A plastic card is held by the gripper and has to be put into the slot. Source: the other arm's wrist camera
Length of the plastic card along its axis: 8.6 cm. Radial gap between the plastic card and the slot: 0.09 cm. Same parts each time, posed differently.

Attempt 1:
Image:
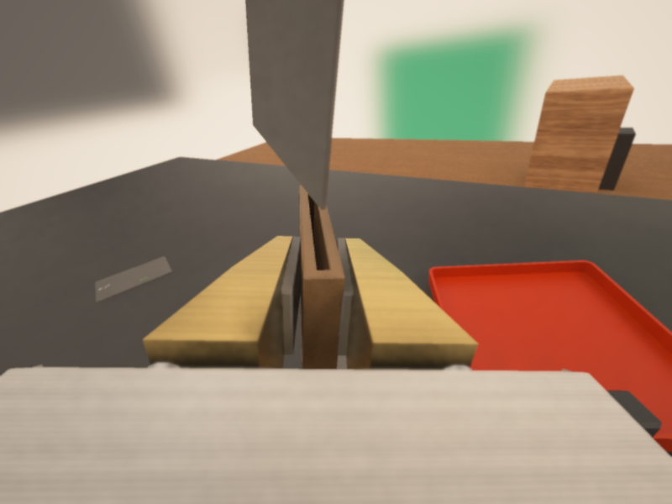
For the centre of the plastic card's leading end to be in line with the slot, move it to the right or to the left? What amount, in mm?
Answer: right, 9.2 mm

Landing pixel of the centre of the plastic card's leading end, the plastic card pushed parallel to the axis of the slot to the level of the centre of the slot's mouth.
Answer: (281, 225)

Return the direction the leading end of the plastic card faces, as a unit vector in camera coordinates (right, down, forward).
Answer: [-0.10, 0.81, 0.58]

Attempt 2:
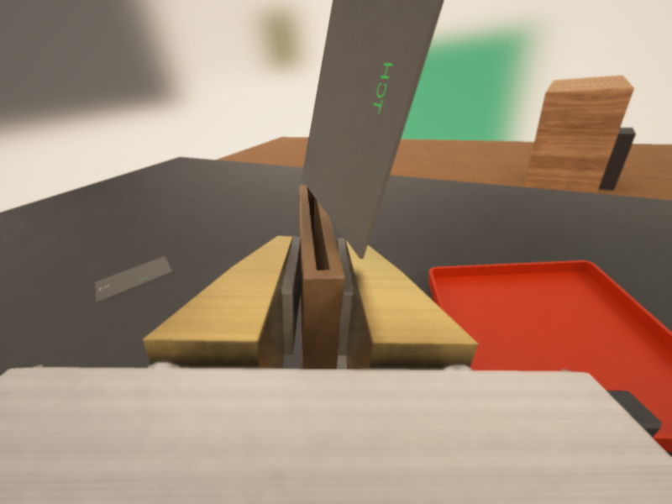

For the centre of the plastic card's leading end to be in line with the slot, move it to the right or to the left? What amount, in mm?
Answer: left, 2.6 mm

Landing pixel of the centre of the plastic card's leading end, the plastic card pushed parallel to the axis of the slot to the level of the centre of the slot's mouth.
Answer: (324, 214)

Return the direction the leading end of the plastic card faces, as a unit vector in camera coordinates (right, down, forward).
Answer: [-0.22, 0.86, 0.46]

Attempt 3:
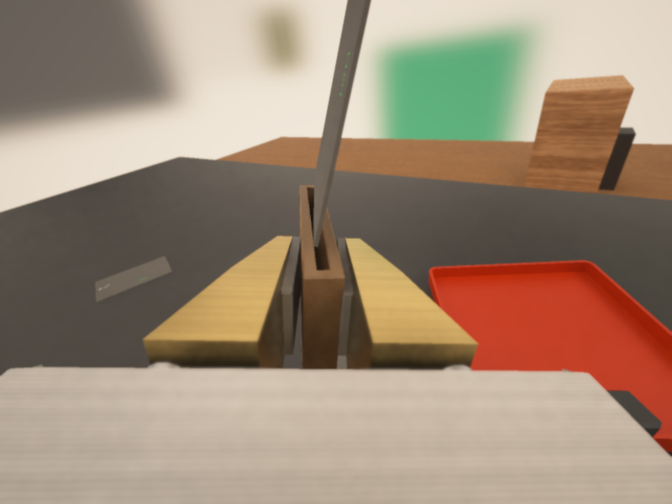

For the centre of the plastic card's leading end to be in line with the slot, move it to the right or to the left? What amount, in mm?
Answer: right, 0.1 mm

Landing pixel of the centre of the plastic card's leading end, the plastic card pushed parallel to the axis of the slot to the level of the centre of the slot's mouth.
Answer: (315, 211)

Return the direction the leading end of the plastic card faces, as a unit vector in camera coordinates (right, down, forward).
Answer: [-0.22, 0.86, 0.46]

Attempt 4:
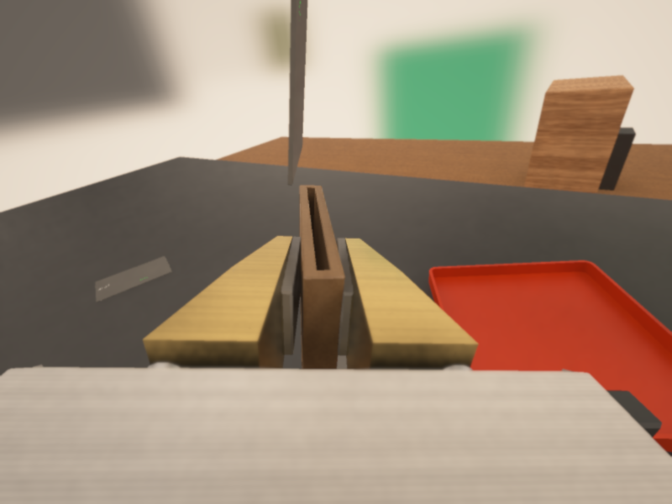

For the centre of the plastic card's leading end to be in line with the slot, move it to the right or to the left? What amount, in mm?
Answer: right, 5.2 mm

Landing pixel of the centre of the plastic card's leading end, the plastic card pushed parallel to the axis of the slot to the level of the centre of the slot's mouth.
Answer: (297, 208)

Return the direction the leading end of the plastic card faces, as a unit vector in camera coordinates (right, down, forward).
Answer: [-0.09, 0.89, 0.45]

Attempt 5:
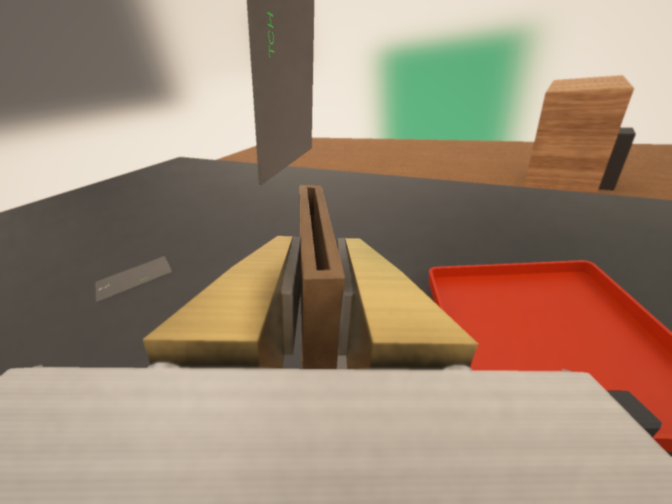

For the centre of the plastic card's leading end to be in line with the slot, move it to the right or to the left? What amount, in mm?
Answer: right, 7.3 mm

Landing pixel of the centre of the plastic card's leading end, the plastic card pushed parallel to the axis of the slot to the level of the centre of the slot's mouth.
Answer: (291, 190)

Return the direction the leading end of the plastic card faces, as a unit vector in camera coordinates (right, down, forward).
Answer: [-0.06, 0.87, 0.48]

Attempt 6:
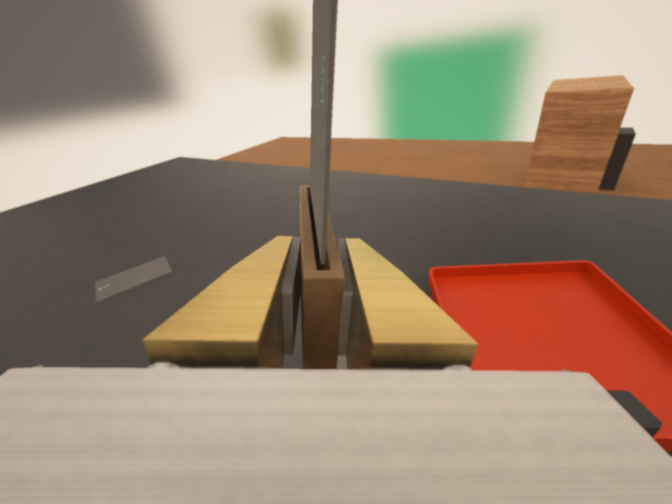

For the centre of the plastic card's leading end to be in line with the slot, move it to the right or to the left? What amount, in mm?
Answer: 0.0 mm

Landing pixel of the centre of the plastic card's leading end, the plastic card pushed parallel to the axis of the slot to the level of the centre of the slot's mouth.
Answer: (315, 216)

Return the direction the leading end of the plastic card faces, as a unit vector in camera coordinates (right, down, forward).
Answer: [-0.06, 0.87, 0.48]

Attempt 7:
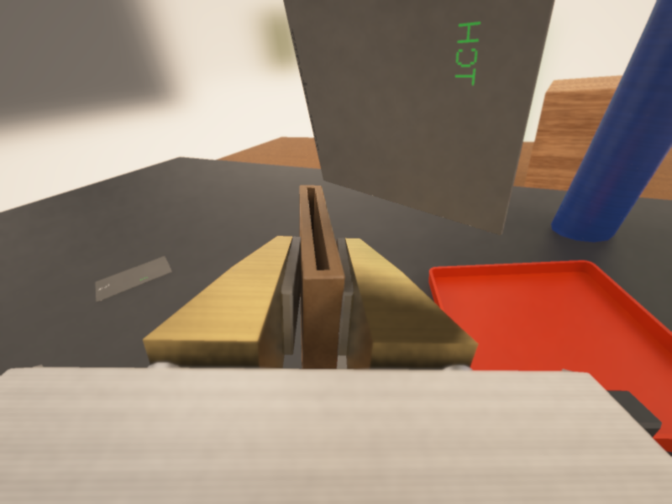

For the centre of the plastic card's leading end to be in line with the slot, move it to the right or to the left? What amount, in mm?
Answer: left, 21.2 mm

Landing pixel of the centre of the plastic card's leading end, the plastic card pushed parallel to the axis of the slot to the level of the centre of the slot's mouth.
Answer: (390, 226)

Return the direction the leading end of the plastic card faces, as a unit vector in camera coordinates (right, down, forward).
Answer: [0.18, 0.75, 0.64]

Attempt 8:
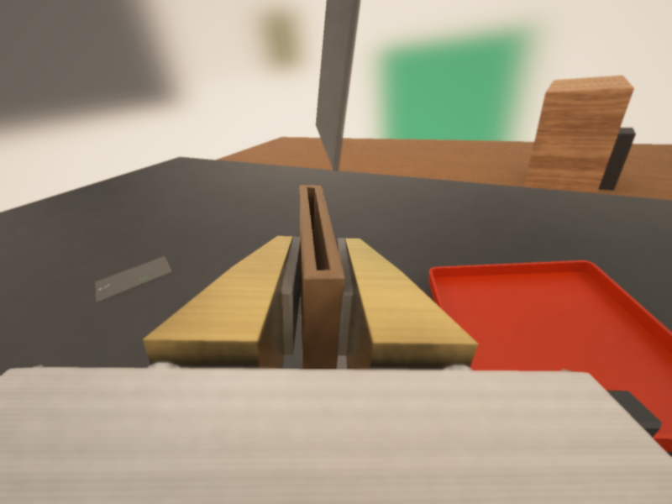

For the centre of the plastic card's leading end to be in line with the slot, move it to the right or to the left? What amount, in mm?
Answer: left, 1.3 mm

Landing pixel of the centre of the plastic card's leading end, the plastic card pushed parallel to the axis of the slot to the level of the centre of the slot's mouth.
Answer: (319, 231)

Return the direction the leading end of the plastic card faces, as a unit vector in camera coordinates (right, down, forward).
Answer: [-0.13, 0.87, 0.47]
